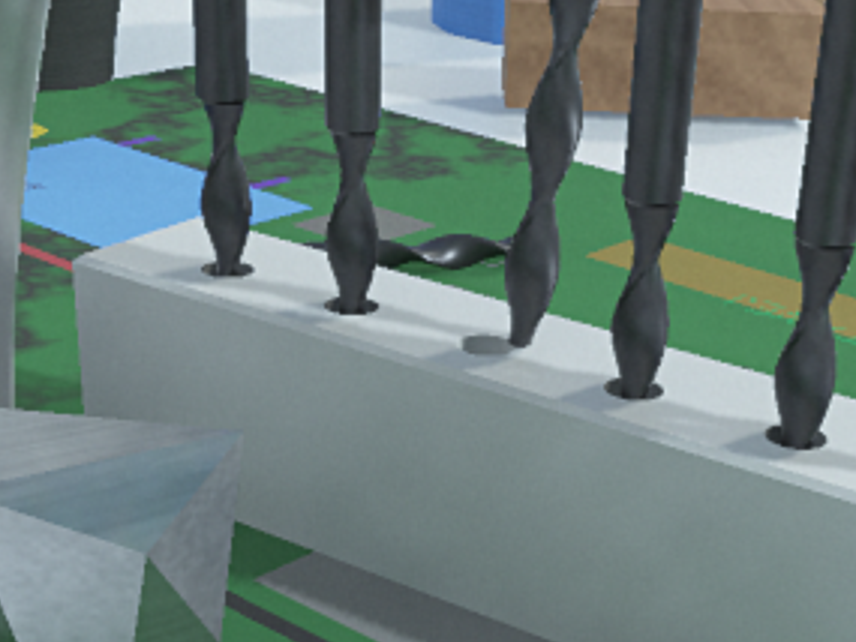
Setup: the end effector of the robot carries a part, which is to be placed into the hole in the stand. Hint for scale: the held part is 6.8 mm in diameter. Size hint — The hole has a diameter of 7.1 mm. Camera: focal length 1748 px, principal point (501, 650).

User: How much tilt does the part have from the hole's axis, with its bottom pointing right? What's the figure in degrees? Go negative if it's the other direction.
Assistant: -5.2
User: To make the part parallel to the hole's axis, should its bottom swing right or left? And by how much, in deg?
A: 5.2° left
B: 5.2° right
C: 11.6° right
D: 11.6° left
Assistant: B
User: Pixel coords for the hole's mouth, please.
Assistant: (486, 345)
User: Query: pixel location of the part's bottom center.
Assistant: (520, 340)
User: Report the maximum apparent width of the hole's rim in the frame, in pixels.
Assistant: 58
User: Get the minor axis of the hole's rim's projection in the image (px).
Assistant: 21
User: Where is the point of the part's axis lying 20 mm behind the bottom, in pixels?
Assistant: (545, 176)
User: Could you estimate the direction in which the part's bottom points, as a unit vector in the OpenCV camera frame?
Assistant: [-0.14, 0.89, 0.43]
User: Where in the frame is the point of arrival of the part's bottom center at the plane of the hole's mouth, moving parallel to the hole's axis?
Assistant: (520, 344)
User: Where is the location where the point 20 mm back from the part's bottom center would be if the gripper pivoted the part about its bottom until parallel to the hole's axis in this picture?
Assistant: (530, 178)
